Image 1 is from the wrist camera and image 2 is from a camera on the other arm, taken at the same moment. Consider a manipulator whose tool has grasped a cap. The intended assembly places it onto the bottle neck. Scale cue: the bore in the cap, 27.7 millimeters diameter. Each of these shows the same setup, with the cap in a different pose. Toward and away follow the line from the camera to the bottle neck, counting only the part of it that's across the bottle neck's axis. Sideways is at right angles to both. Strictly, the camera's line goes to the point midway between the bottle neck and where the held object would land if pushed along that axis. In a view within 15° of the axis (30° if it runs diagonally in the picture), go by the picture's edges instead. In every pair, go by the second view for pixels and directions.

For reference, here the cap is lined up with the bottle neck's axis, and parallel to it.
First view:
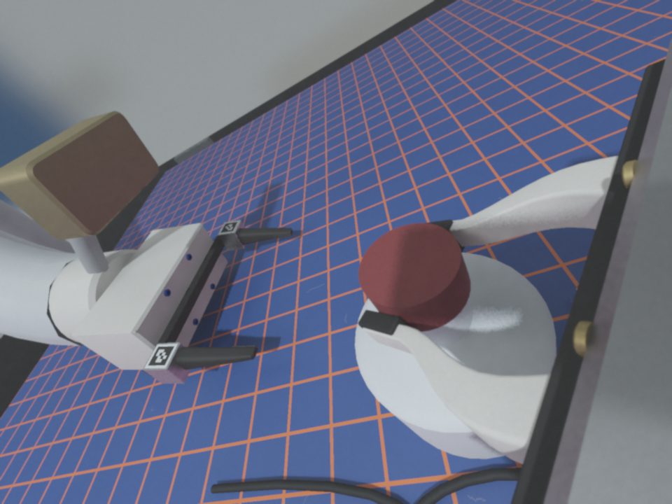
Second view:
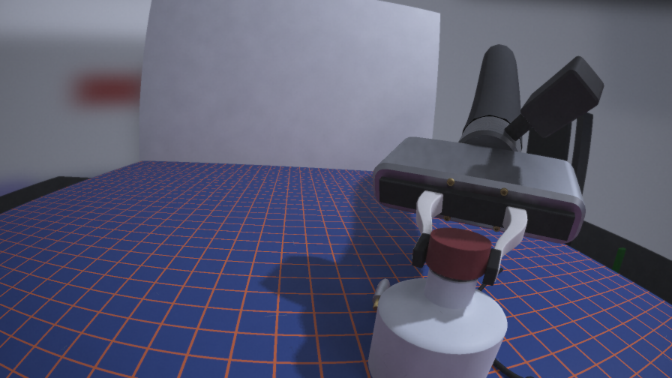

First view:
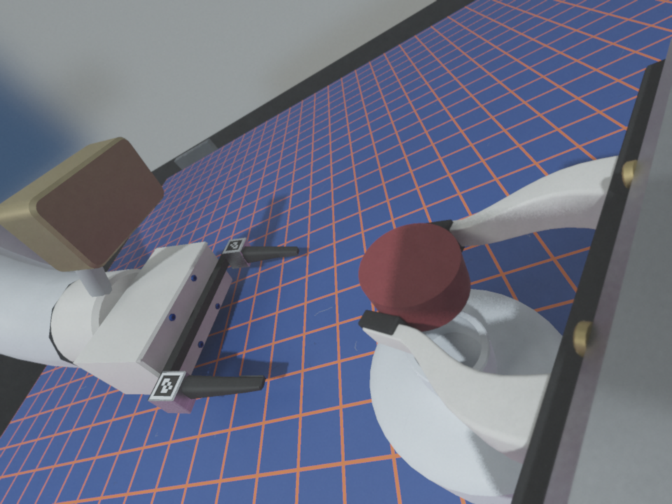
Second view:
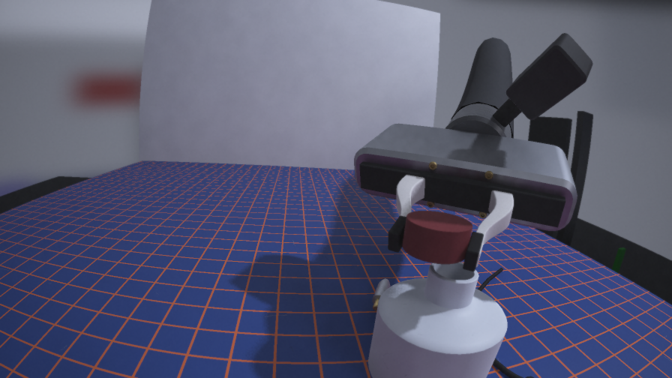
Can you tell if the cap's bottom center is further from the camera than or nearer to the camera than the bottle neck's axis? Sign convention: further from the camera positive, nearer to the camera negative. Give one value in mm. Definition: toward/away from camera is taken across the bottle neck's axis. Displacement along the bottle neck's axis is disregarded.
-8.5

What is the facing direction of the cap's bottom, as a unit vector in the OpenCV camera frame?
[-0.08, 0.97, 0.21]

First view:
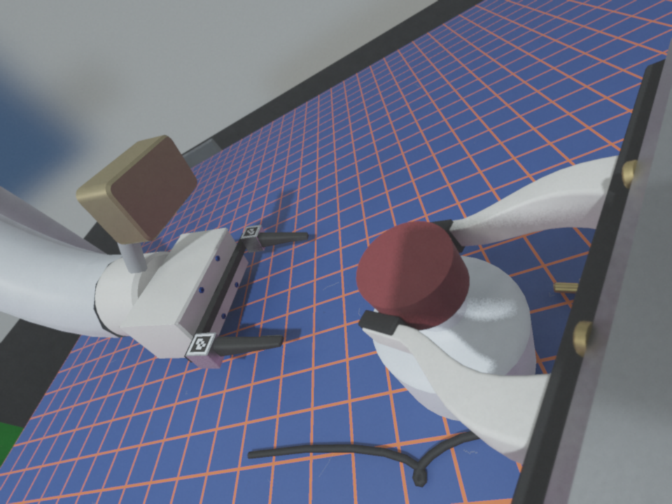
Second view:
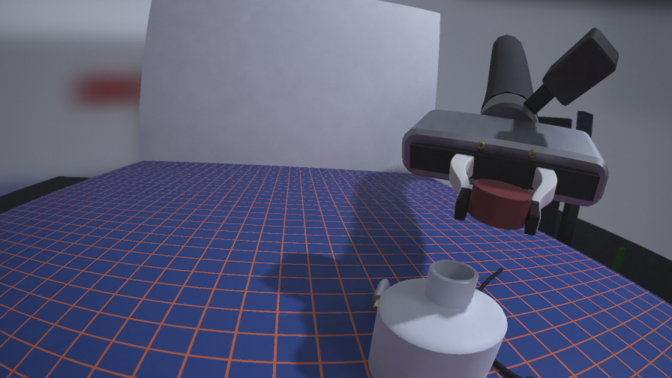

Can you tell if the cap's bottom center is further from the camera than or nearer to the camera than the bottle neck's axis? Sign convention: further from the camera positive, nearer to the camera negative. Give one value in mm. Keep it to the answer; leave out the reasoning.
+11.9

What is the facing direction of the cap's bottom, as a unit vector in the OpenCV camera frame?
[-0.09, 0.94, 0.33]

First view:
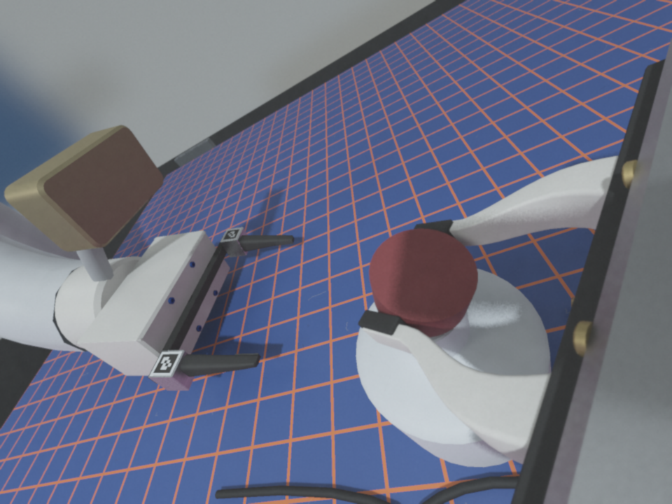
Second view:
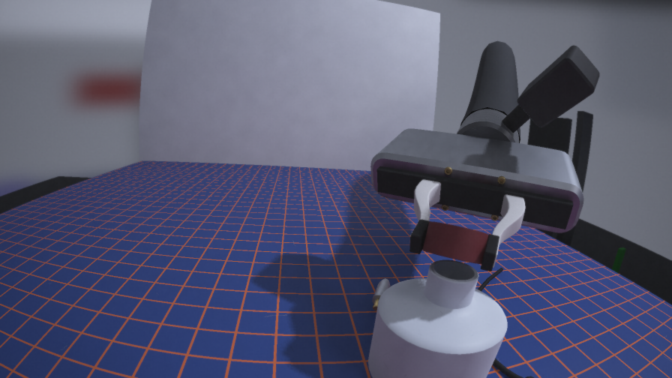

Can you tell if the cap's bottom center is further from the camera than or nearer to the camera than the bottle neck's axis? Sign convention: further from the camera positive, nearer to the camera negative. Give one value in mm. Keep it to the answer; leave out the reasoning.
+0.4

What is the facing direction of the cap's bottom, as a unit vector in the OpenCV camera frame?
[-0.25, 0.97, -0.09]

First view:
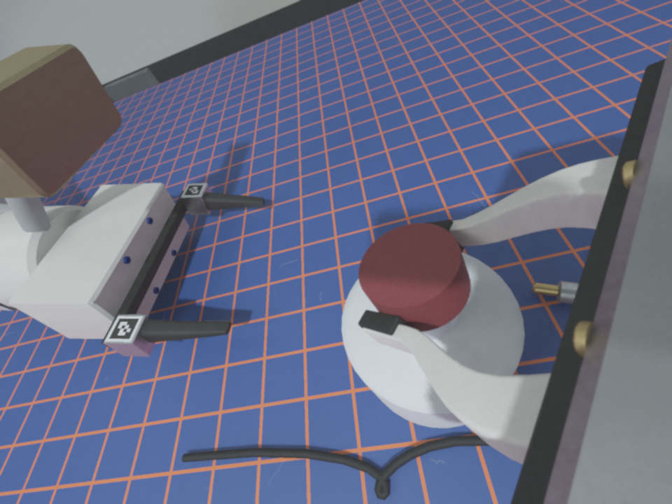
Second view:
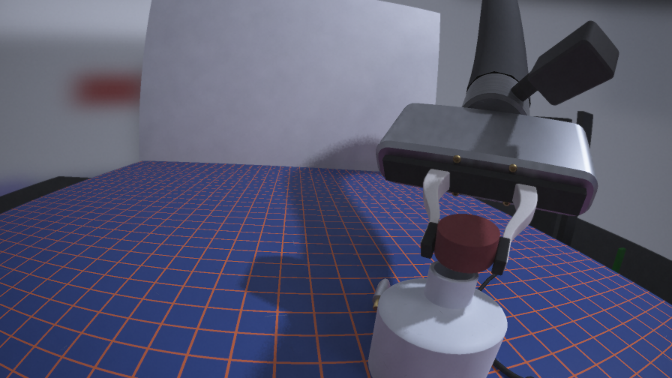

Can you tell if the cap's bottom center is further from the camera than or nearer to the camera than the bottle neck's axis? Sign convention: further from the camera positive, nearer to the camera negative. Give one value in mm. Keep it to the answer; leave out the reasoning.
+2.1

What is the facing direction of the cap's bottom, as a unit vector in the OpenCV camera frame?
[0.04, 0.92, 0.39]
